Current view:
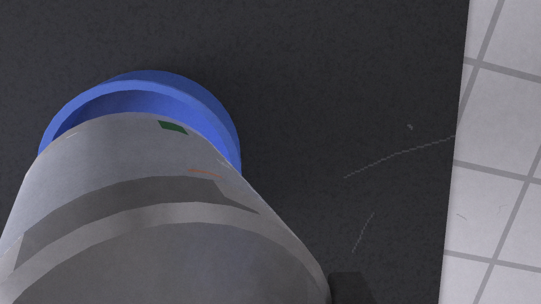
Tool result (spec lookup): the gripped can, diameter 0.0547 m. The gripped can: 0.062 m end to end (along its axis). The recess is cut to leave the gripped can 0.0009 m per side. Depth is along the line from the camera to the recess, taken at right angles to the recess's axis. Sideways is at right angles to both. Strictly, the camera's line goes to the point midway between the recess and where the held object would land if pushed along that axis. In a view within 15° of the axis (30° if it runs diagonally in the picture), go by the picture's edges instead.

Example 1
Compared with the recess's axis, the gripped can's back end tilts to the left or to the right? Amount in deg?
right, 14.5°
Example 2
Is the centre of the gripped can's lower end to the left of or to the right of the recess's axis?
right
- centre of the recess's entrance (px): [141, 180]
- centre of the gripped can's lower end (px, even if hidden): [134, 211]
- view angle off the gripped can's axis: 24.3°
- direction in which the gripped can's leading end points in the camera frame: [-0.36, -0.29, 0.89]
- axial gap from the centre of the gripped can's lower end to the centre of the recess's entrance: 20.4 mm
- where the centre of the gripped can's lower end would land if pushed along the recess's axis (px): [148, 183]
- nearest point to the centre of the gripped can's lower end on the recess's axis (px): [126, 207]
